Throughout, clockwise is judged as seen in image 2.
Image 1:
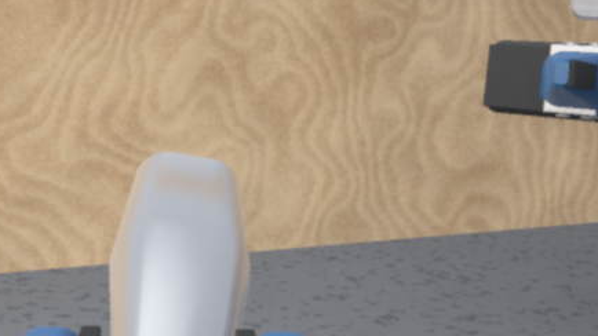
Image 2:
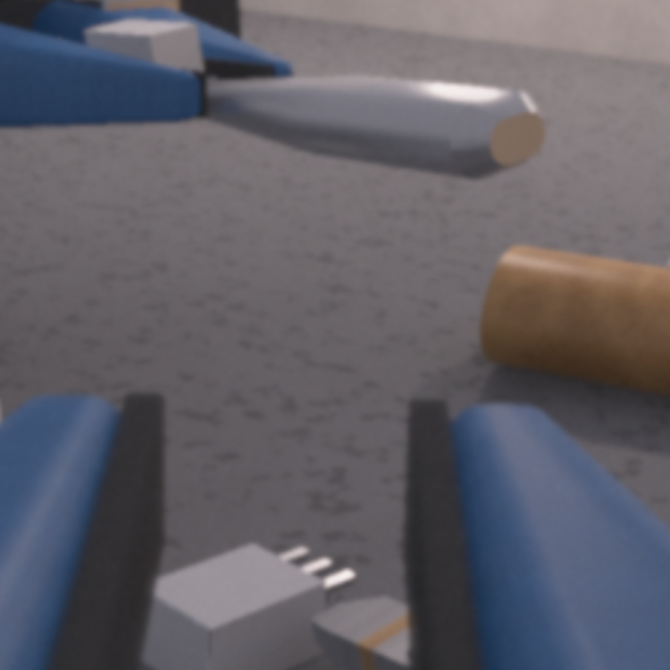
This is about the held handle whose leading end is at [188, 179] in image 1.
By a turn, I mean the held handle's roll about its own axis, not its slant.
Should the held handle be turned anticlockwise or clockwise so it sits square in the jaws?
clockwise
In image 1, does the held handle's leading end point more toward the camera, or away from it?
away
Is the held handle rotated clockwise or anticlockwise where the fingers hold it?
anticlockwise
